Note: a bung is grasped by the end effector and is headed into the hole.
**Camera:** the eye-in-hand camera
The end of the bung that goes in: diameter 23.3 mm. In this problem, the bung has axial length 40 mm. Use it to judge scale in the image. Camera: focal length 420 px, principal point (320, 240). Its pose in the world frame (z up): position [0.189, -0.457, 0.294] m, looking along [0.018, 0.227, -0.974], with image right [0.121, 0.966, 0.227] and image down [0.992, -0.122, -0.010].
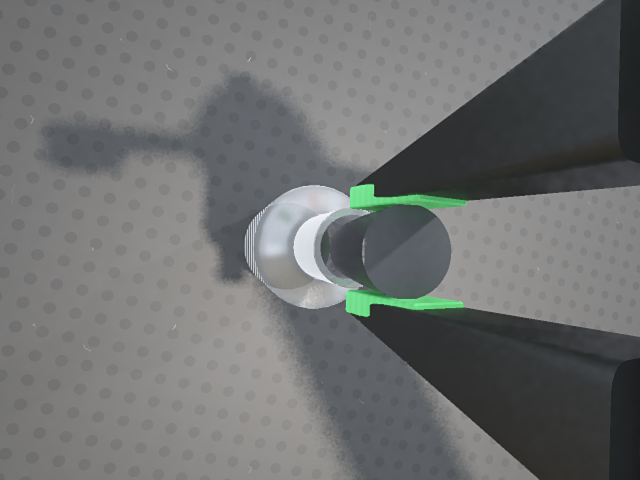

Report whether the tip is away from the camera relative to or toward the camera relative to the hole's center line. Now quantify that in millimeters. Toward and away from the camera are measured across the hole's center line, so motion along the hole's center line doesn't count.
Away, 0.7 mm
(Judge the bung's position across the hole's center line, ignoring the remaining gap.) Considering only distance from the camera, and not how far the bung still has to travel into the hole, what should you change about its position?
Move it closer to the camera
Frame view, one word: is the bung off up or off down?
down
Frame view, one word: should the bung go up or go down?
up
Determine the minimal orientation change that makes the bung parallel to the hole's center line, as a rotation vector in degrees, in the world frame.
[0, 0, 0]
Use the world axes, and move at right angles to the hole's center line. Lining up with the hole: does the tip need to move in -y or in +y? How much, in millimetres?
-y, 0.6 mm
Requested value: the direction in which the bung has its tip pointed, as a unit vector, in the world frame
[0.00, 0.00, -1.00]
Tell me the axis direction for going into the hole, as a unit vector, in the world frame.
[0.00, 0.00, -1.00]
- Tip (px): (358, 249)
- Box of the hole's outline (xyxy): [320, 214, 383, 280]
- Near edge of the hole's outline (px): (320, 246)
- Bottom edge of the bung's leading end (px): (357, 278)
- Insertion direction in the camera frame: [-0.23, 0.01, 0.97]
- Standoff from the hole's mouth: 4.2 mm
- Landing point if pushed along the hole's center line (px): (354, 249)
